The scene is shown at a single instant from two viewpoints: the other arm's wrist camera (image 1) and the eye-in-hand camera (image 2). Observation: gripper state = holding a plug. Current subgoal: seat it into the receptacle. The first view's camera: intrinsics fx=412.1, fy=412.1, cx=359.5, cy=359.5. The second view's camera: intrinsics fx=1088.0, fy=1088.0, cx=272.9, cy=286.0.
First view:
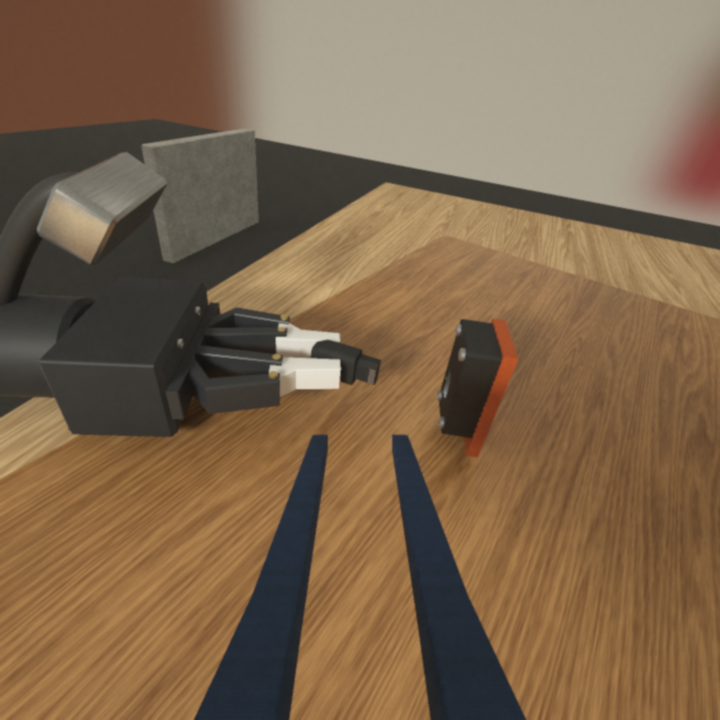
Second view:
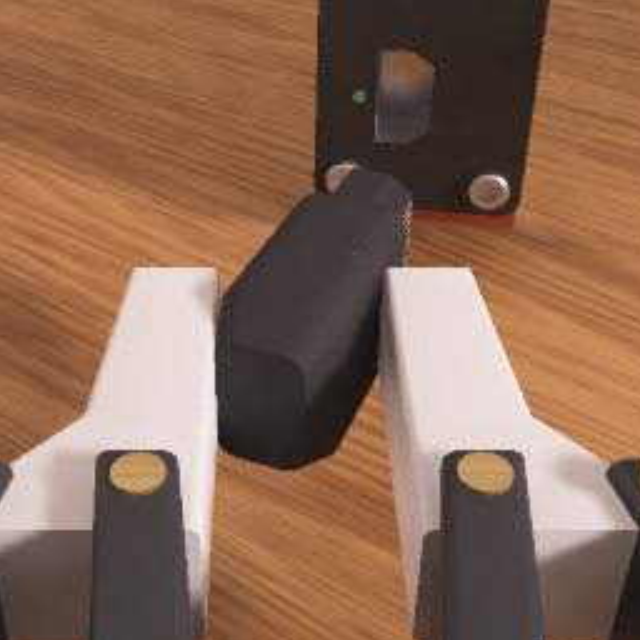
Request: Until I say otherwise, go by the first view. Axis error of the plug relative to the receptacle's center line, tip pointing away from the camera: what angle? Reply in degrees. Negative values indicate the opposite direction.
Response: -10
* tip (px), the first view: (377, 373)
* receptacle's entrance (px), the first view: (447, 385)
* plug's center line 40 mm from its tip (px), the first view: (314, 354)
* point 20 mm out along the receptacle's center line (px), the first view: (412, 380)
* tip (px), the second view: (380, 224)
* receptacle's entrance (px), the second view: (404, 98)
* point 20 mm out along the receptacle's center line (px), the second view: (396, 155)
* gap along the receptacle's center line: 40.9 mm
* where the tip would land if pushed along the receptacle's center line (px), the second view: (399, 96)
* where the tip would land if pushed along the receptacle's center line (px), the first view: (447, 384)

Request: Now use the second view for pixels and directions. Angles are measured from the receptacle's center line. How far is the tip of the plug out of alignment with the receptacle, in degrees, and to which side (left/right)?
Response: 13 degrees, right

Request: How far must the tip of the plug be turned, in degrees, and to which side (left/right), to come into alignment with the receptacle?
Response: 13 degrees, left
